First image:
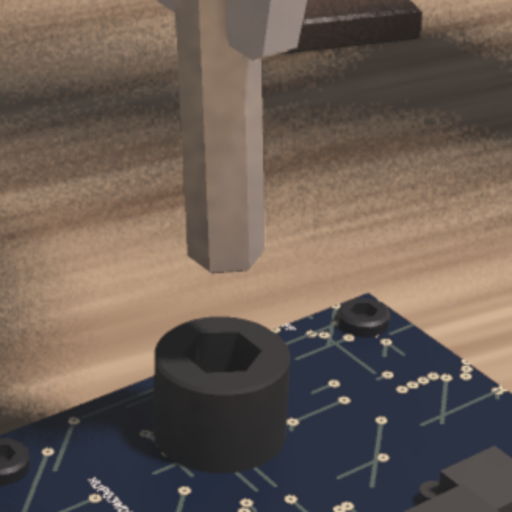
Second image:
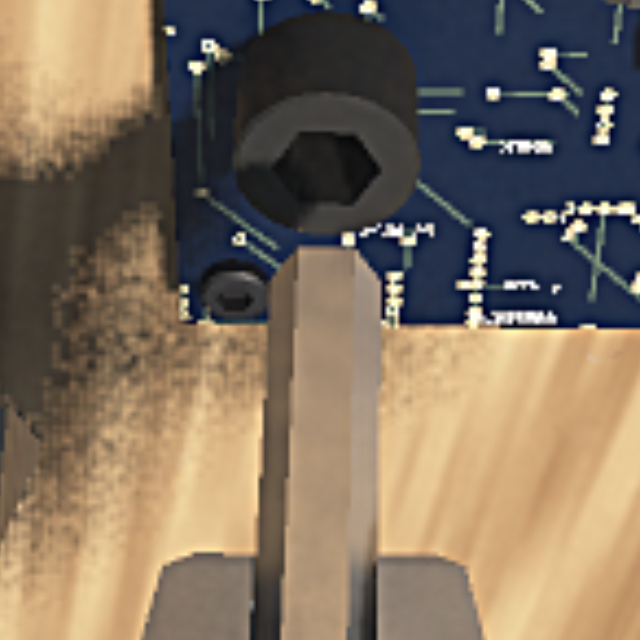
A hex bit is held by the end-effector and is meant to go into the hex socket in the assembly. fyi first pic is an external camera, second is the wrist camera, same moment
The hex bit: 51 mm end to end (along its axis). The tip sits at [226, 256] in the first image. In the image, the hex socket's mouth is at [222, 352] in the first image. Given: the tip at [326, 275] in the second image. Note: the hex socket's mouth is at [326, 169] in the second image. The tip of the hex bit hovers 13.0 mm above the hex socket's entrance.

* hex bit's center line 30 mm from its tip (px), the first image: [217, 12]
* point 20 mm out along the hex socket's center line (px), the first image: [227, 202]
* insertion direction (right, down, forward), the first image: [-0.03, 0.85, 0.53]
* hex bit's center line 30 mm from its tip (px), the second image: [316, 591]
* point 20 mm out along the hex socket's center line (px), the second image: [323, 338]
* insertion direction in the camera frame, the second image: [-0.03, -0.69, 0.73]
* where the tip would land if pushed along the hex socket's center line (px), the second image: [327, 168]
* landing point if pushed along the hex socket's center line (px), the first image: [223, 352]
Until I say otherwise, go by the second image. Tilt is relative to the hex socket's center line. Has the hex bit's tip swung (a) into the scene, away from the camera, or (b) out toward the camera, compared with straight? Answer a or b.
b
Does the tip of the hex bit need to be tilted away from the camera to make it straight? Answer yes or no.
yes
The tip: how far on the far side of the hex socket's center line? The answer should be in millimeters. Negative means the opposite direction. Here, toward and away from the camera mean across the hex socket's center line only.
0
